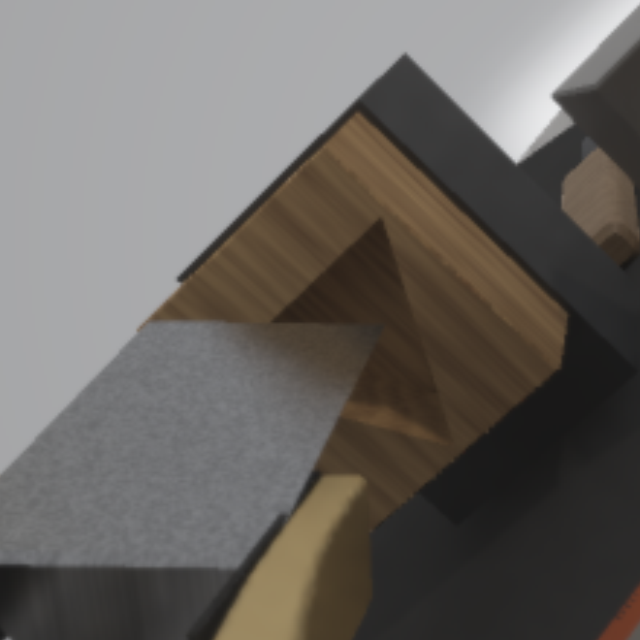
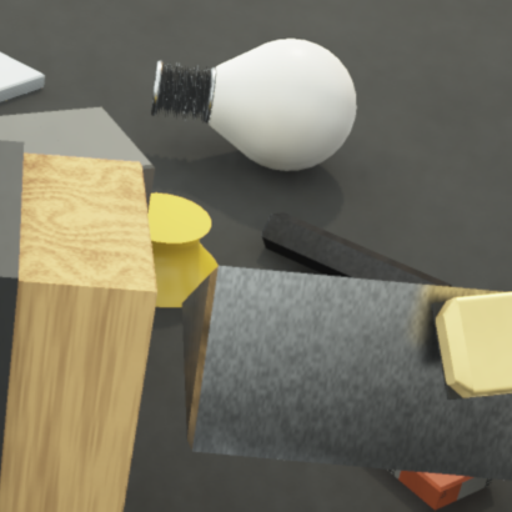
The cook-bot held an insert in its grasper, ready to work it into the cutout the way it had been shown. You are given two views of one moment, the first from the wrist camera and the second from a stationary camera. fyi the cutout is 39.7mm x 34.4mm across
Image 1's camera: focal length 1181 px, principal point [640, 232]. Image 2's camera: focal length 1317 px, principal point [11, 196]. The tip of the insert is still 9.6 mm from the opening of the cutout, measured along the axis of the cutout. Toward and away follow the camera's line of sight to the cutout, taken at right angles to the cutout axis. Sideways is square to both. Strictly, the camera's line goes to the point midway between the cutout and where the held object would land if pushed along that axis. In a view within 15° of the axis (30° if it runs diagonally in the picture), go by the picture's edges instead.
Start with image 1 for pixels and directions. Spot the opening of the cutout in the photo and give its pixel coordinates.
[348, 350]

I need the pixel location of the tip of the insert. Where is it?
[275, 380]

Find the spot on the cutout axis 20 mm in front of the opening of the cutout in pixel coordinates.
[314, 411]

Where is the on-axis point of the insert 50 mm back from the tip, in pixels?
[137, 593]

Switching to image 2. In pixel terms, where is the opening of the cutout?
[132, 337]

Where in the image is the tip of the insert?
[192, 338]

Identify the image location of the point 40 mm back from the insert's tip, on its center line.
[419, 358]

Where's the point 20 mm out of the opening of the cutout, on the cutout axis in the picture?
[241, 345]

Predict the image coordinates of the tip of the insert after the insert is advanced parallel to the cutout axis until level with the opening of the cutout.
[137, 333]

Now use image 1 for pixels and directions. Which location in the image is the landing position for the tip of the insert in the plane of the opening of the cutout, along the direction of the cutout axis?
[293, 353]

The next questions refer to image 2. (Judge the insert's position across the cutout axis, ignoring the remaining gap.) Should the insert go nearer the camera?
No

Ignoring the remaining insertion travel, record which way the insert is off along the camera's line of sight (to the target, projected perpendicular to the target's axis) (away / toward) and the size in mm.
Toward, 8.5 mm

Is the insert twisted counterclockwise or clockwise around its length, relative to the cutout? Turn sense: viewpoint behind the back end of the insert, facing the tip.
Clockwise

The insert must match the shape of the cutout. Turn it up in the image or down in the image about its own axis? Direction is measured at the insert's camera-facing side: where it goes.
Down

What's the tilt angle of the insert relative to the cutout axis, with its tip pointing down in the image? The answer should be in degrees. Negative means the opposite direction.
-1

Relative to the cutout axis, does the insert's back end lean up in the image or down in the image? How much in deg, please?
Down, 1°

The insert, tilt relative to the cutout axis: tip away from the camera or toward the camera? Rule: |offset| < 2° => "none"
none
